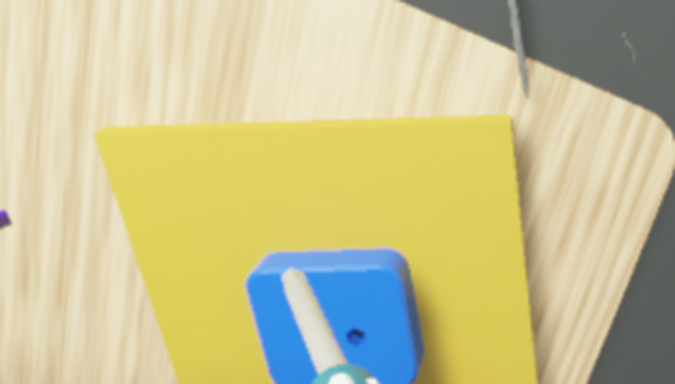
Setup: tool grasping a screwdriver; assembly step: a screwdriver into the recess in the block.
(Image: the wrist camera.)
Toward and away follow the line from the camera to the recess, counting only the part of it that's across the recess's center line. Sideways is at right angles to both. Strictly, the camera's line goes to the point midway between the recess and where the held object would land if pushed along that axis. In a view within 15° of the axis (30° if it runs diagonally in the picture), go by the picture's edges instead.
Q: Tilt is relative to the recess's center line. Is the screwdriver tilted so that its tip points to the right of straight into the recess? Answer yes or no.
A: no
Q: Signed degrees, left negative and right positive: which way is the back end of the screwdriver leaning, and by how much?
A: +15°
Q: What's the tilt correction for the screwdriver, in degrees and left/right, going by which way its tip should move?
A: 15° right
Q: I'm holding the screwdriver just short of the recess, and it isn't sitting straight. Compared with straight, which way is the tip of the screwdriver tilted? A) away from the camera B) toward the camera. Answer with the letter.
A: A
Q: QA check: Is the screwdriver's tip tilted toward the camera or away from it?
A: The tip is tilted 15° away from the camera.
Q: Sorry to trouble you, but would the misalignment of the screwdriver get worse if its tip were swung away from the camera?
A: Yes
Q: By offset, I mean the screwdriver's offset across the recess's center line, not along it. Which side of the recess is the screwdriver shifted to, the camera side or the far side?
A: The camera side, 28.5 mm.
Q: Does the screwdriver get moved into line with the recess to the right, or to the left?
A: right
